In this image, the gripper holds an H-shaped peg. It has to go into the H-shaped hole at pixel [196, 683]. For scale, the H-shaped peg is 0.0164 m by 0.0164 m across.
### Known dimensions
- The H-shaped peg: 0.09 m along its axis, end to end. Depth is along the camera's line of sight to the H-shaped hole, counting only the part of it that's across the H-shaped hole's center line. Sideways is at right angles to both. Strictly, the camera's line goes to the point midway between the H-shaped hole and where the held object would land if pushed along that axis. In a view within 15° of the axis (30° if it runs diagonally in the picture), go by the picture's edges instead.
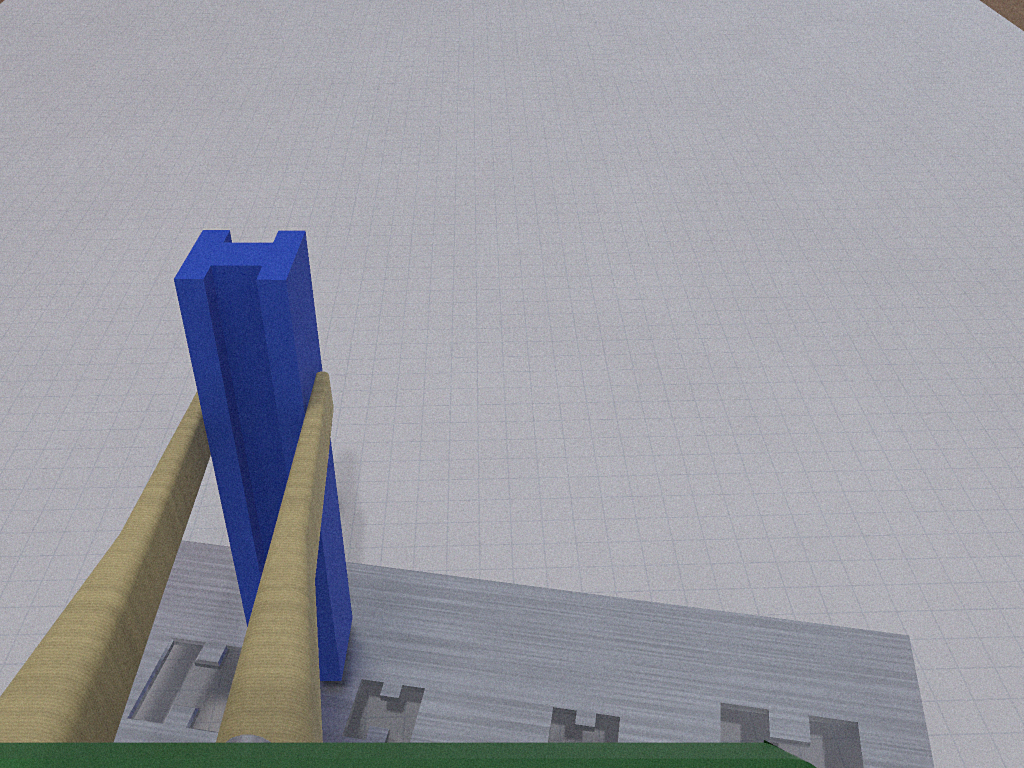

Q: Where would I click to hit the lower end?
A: (307,648)
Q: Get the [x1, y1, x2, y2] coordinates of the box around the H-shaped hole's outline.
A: [133, 640, 255, 729]
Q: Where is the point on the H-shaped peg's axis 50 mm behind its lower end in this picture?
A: (275,457)
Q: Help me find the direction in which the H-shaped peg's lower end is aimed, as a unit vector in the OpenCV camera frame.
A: [-0.01, 0.82, 0.57]
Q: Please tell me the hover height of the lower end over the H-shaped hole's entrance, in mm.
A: 1.7 mm
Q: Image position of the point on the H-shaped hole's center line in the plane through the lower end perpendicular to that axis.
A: (194,678)
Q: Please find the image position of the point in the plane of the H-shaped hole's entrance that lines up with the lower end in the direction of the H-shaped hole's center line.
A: (308,653)
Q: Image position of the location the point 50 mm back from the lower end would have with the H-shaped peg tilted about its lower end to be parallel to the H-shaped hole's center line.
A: (271,466)
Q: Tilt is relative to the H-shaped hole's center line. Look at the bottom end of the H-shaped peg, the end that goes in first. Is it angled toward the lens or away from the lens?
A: toward
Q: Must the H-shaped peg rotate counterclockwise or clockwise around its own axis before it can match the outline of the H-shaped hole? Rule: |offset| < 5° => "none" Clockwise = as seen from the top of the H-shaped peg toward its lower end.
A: Clockwise
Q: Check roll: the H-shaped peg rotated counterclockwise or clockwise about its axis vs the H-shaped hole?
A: Counterclockwise
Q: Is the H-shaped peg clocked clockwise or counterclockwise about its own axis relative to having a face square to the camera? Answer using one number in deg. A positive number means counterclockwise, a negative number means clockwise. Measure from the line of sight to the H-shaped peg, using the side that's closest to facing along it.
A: -17
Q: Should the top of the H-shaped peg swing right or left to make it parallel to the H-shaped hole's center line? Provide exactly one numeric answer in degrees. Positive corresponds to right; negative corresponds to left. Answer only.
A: -1
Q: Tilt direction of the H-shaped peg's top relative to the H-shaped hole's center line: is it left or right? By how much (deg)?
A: Right, 1°
